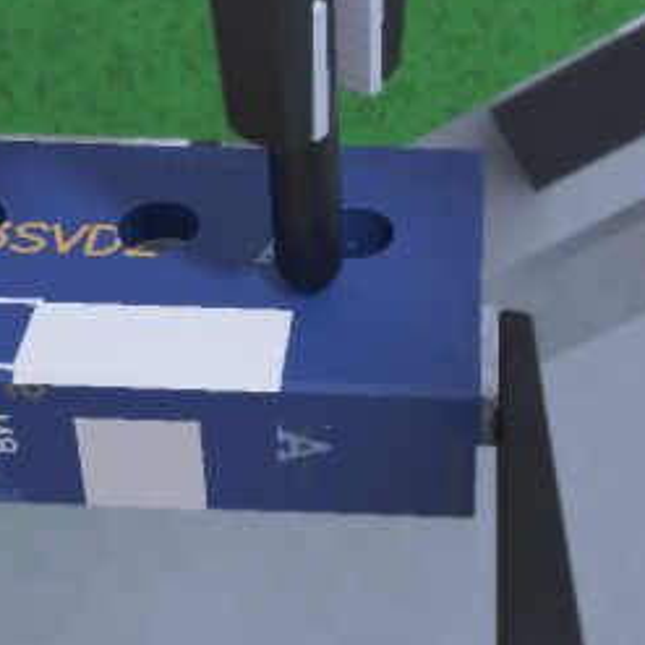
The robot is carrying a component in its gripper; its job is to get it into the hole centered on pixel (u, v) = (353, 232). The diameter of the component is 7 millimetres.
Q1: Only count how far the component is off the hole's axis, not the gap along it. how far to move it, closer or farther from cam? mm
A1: farther, 8.3 mm

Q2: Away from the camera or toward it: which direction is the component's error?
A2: Toward the camera.

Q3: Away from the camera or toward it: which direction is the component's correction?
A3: Away from the camera.

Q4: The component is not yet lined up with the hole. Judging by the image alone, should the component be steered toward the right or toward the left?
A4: Toward the right

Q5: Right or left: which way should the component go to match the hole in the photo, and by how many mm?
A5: Right, 4.7 mm
